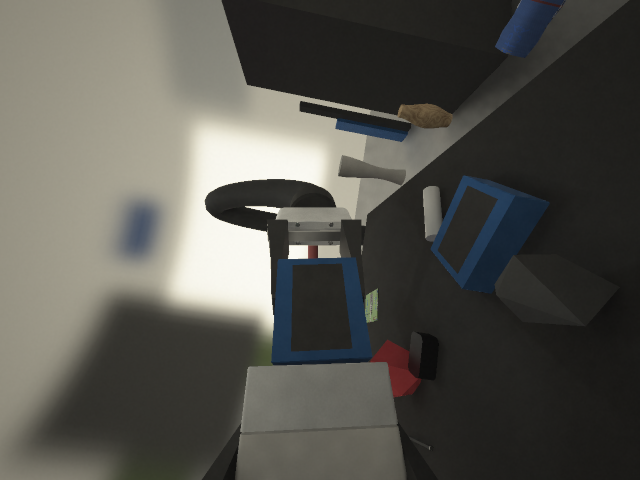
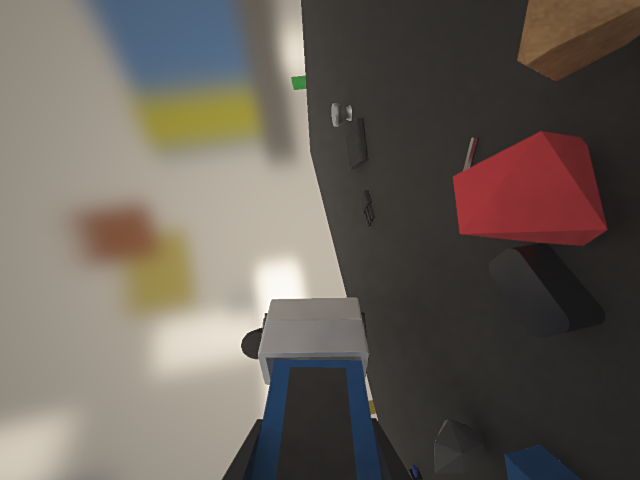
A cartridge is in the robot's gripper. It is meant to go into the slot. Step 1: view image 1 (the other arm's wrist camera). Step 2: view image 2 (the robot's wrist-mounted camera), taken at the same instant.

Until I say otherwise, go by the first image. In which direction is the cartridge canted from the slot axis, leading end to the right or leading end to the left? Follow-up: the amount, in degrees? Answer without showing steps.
Right, 0.9°

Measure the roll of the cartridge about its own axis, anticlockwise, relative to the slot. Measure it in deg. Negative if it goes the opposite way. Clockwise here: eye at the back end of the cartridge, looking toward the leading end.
-1.0

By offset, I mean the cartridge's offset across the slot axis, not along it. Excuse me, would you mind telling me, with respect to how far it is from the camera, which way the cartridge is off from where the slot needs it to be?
Too far from the camera

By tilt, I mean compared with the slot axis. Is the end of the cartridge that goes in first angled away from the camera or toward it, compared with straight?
toward

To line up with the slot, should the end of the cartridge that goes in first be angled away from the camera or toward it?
away

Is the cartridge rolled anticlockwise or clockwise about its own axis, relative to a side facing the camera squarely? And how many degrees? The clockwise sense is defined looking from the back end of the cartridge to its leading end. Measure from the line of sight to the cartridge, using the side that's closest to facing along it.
Anticlockwise, 2.8°

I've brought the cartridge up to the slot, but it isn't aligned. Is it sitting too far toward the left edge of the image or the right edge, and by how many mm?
The right edge, 2 mm

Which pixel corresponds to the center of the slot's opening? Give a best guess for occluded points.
(317, 367)

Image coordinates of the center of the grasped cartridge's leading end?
(321, 364)

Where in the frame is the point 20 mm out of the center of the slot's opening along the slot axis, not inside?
(316, 328)

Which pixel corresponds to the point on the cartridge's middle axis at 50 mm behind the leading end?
(317, 281)

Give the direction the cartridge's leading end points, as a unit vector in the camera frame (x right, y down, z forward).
[0.05, 0.80, -0.60]

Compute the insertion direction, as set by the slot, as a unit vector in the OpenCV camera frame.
[0.04, 0.83, -0.55]

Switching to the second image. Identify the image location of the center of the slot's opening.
(314, 369)

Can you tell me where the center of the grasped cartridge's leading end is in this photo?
(318, 369)

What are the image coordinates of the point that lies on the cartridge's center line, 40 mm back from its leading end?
(316, 451)

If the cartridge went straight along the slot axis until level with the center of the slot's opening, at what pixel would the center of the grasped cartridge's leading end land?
(318, 367)

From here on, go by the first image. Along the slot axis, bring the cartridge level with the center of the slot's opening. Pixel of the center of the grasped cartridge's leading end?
(321, 367)

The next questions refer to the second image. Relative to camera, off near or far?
Near

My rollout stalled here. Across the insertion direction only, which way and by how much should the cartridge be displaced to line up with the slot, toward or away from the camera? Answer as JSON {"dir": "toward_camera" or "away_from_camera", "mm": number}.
{"dir": "away_from_camera", "mm": 2}

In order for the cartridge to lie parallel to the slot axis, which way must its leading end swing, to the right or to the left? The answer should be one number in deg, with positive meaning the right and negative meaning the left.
-0.8

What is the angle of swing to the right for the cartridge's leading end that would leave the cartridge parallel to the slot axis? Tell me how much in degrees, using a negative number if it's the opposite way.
-0.8
